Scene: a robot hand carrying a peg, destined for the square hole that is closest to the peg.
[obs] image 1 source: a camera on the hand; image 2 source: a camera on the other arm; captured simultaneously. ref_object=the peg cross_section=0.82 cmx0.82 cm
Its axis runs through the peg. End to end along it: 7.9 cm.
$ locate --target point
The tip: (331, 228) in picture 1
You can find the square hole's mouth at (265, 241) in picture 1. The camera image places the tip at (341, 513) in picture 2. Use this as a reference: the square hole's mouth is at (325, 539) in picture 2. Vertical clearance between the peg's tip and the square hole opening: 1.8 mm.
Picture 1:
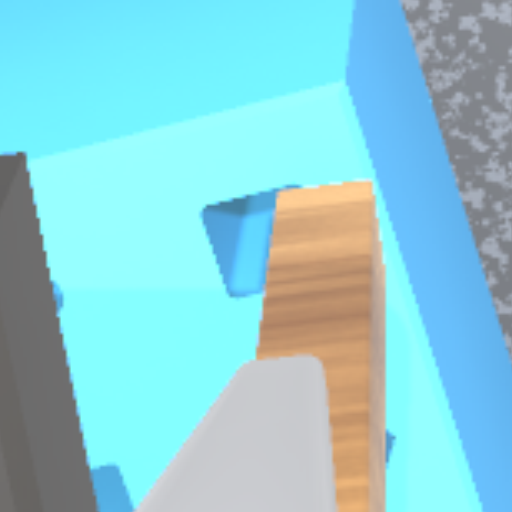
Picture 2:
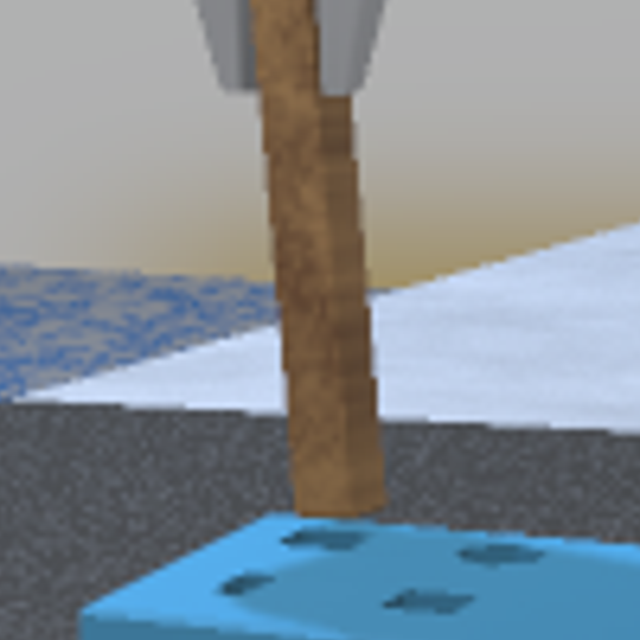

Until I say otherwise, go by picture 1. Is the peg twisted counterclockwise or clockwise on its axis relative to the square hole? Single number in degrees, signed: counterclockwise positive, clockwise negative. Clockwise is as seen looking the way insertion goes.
-8.3
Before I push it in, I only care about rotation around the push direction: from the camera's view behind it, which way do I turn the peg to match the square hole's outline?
Counterclockwise
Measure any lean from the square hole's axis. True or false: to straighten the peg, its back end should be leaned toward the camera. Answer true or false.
false
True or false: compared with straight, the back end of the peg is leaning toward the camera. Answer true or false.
true
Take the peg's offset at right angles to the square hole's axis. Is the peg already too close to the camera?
Yes
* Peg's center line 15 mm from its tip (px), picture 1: (327, 291)
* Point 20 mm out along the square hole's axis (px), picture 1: (245, 355)
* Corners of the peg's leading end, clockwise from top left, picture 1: (276, 189), (372, 177), (385, 267), (290, 279)
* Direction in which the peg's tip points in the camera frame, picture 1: [-0.02, -0.20, 0.98]
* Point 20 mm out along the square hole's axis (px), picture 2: (323, 372)
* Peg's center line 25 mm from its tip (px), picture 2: (323, 306)
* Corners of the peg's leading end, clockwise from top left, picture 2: (294, 518), (330, 509), (388, 508), (353, 518)
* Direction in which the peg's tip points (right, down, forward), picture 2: [0.09, 1.00, 0.01]
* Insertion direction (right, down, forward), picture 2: [0.02, 0.99, 0.12]
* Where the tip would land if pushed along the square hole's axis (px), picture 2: (341, 527)
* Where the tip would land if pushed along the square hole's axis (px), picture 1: (332, 219)
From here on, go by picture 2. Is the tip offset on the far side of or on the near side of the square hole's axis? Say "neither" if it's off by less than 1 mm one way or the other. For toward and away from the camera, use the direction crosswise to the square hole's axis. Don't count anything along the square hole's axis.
Far side
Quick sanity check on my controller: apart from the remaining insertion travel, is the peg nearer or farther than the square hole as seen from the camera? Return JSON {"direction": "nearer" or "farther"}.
{"direction": "farther"}
